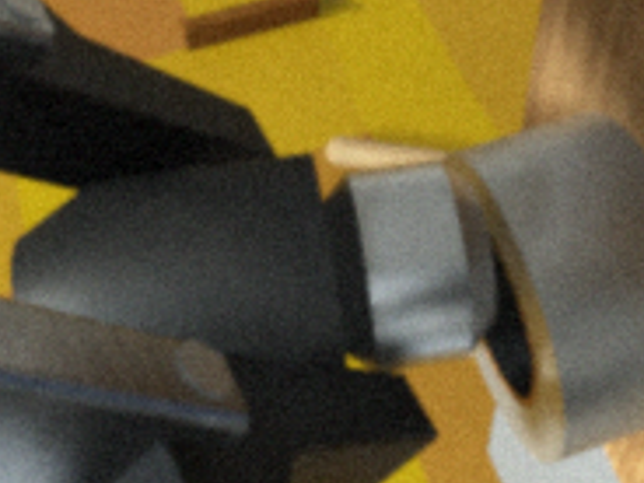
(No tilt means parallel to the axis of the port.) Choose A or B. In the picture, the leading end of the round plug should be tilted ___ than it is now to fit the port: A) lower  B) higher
B

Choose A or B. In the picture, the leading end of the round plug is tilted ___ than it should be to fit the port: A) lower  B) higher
A

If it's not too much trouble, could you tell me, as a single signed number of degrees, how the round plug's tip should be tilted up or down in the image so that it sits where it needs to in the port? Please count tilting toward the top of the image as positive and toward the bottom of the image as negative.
+9°

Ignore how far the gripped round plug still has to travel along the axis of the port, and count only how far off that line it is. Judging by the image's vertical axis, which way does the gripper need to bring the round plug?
Down

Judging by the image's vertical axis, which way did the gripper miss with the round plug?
Up

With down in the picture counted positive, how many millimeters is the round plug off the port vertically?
-5.4 mm

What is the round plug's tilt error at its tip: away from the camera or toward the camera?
The tip is off by 4° toward the camera.

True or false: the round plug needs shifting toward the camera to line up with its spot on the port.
False

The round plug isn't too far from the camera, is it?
No, it isn't.
